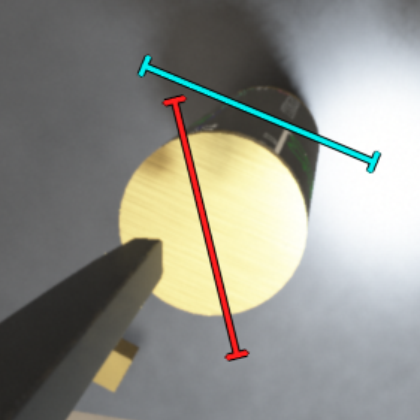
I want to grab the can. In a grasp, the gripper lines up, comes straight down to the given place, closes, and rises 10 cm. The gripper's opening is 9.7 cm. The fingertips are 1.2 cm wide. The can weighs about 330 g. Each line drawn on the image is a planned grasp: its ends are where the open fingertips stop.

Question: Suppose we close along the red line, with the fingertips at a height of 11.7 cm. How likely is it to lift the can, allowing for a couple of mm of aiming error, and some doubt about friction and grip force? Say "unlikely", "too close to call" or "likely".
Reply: likely
